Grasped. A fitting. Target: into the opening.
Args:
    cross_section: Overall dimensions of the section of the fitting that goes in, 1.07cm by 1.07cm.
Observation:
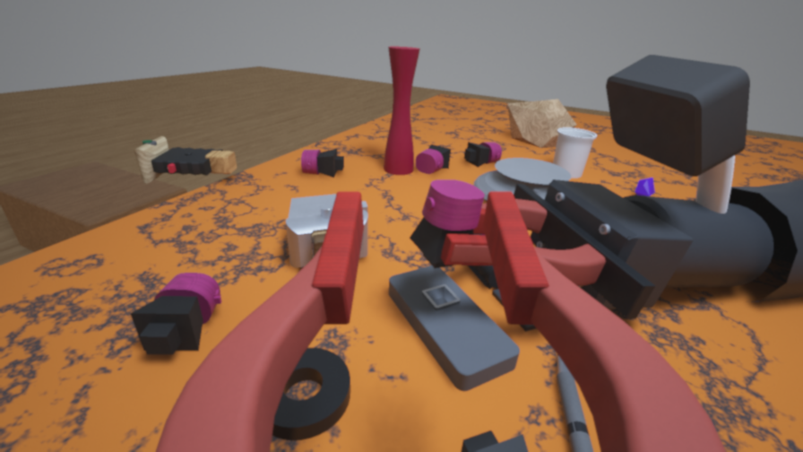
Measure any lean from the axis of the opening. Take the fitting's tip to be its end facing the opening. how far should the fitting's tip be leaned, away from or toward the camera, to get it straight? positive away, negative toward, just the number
+2°

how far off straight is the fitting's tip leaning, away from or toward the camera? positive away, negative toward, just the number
-2°

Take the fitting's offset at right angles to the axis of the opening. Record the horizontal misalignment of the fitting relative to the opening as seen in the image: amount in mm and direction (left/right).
3 mm left

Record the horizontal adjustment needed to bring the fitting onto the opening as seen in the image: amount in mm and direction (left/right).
3 mm right

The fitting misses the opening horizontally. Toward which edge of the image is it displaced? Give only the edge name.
left

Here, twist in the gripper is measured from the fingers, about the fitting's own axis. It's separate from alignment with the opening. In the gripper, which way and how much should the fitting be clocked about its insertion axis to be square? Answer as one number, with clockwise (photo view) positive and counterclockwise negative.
12°

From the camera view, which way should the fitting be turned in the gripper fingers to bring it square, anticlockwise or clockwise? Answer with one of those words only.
clockwise

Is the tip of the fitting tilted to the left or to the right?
The tip is tilted to the left.

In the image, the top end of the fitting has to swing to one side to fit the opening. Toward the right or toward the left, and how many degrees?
Toward the left, 8°

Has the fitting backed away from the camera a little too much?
No

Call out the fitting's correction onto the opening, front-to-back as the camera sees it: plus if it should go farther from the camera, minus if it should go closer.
+5 mm
